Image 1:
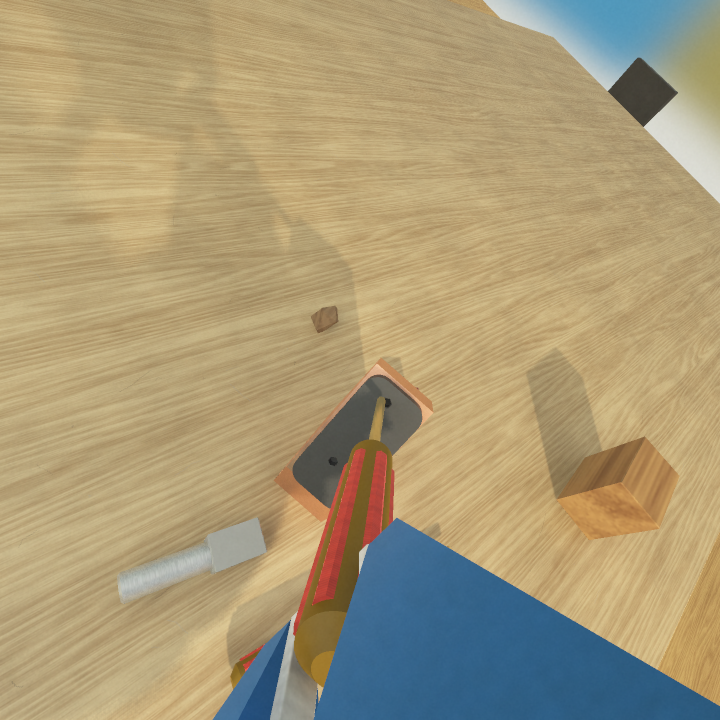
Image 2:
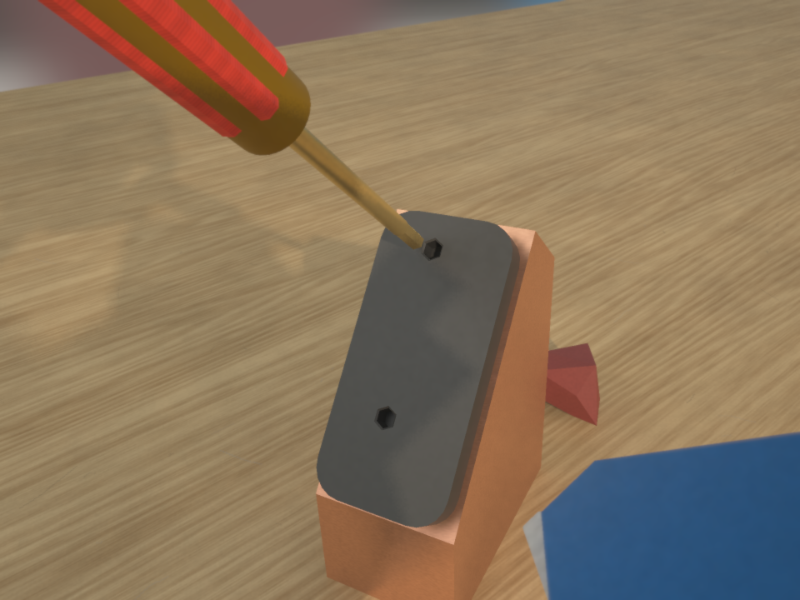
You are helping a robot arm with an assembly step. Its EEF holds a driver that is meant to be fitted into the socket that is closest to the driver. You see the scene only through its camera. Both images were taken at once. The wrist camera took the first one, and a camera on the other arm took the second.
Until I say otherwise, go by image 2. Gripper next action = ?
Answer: Swing the driver's tail end 3° left, pivoting on its leading end. Twist it 3° counterclockwise, as seen from its tail end. Shift the driver 2.4 mm right and 1.1 mm down in the image. Then slide it straight in.

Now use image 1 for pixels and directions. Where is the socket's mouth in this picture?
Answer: [386, 403]

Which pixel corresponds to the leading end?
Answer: [381, 400]

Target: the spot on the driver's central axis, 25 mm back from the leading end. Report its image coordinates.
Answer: [378, 419]

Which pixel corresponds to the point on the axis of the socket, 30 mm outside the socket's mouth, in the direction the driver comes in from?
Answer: [379, 424]

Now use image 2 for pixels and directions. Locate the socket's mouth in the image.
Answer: [432, 249]

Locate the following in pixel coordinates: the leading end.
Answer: [416, 241]

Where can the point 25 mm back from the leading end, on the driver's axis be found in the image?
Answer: [369, 200]

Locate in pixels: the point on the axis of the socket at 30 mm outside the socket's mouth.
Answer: [370, 198]

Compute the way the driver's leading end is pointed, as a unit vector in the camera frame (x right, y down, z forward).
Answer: [0.34, 0.21, 0.92]

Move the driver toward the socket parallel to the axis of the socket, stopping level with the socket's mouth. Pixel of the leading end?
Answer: [421, 245]

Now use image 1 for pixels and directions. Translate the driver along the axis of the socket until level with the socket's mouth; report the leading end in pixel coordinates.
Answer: [382, 398]

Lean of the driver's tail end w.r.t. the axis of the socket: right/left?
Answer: right

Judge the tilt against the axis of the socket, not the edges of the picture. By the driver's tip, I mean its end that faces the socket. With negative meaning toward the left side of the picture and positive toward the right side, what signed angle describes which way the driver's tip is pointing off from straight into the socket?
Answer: -2°
